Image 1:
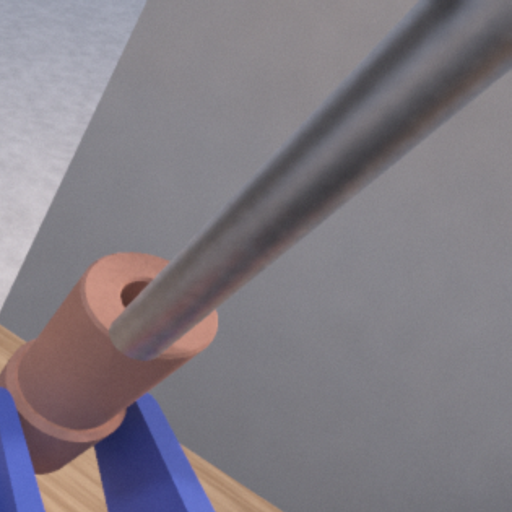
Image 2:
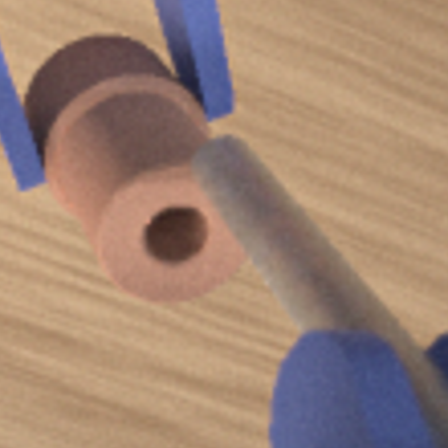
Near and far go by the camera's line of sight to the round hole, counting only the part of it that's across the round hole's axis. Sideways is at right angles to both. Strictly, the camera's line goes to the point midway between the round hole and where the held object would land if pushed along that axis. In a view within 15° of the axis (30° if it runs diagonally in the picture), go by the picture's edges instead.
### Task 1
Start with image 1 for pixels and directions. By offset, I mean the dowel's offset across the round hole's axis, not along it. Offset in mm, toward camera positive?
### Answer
8.6 mm
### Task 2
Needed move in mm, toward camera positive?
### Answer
-8.6 mm
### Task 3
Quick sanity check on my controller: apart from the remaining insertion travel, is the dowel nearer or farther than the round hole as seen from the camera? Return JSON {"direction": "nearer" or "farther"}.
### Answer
{"direction": "nearer"}
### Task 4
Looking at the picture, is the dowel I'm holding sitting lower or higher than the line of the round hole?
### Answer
lower
